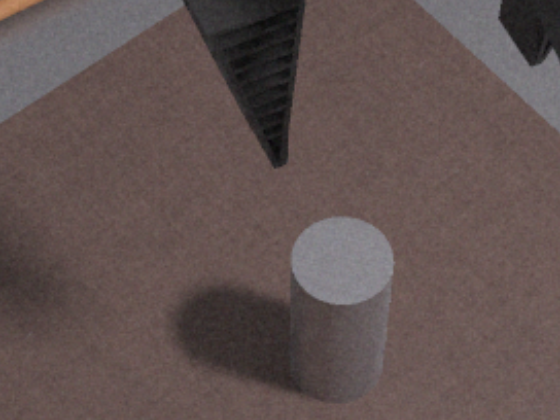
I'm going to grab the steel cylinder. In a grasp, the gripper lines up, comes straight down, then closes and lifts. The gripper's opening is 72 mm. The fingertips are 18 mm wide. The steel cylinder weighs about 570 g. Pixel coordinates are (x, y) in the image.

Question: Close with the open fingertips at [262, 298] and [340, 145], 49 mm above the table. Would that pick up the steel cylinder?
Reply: No.
